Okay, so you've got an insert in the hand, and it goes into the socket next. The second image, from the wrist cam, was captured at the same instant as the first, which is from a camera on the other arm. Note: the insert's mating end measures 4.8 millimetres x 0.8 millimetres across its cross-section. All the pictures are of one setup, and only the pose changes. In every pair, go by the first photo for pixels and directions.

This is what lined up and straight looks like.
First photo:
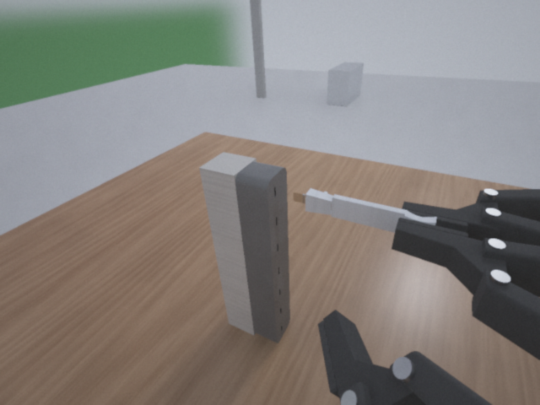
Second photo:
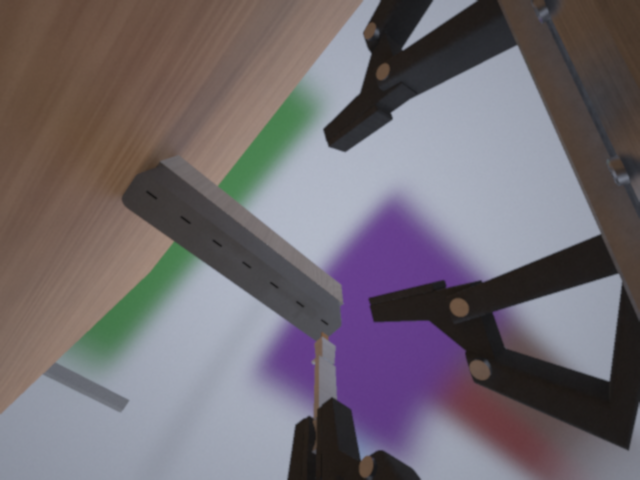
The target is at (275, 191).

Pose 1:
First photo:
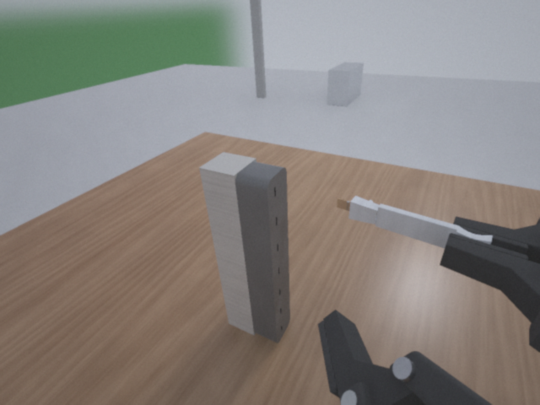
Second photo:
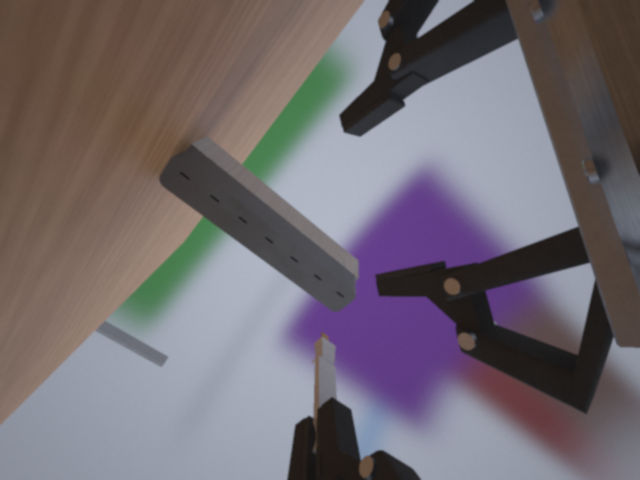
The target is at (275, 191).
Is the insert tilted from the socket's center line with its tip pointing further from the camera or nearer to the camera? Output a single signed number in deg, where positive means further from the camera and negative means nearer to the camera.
6
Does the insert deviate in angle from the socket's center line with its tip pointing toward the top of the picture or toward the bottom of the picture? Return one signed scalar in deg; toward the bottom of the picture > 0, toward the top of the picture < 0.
-4
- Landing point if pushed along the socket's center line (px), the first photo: (281, 189)
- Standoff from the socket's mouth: 27.6 mm

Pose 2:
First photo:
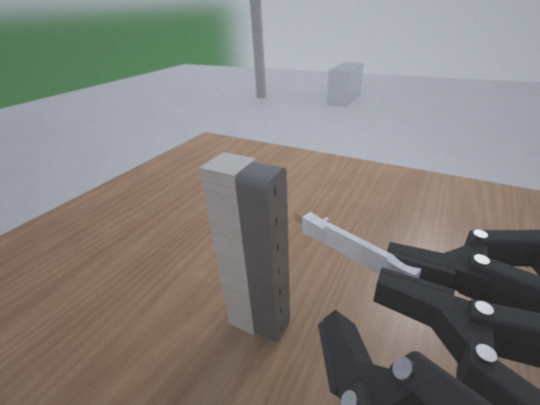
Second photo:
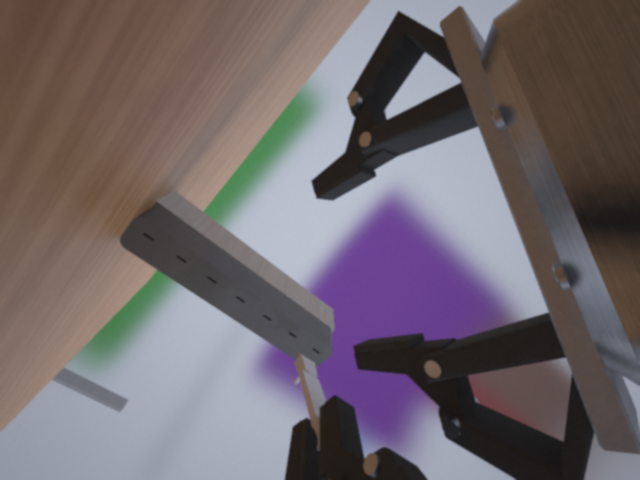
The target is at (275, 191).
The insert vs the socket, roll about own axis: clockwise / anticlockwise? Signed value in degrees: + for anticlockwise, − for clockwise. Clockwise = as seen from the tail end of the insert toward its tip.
0
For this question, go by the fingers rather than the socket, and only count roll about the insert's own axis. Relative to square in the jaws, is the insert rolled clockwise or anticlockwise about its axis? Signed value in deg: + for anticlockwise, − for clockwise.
0
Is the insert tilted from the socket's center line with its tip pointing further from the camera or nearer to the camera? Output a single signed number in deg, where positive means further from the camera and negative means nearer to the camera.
16
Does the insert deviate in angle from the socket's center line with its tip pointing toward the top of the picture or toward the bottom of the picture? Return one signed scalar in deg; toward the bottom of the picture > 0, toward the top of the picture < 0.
-11
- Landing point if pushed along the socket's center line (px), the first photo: (275, 211)
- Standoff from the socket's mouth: 10.4 mm

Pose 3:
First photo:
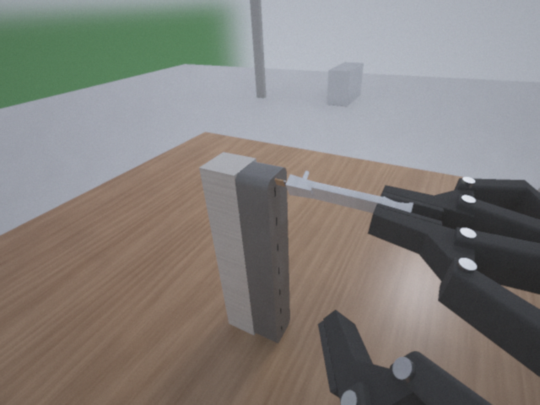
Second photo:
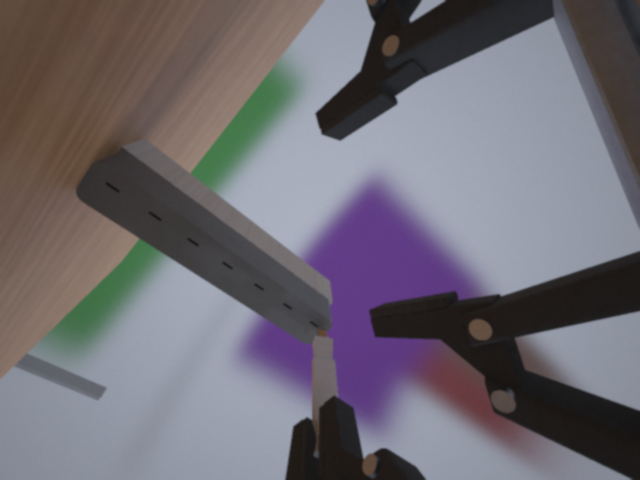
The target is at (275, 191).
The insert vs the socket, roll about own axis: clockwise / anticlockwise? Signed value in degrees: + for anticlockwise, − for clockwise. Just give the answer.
29
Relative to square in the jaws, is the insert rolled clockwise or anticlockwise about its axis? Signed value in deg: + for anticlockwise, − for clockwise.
27
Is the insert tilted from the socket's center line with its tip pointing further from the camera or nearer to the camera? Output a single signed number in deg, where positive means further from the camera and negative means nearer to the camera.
-2
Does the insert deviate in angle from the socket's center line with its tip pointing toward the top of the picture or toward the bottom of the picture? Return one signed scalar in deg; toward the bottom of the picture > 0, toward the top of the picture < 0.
-1
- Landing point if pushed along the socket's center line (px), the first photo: (274, 181)
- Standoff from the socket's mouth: 0.7 mm
